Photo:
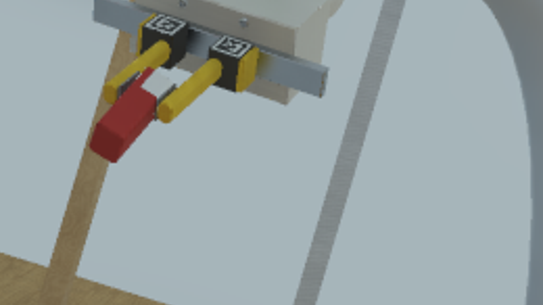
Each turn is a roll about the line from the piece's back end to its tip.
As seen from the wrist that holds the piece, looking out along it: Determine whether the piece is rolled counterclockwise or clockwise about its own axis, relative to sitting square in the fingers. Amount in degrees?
counterclockwise, 17°
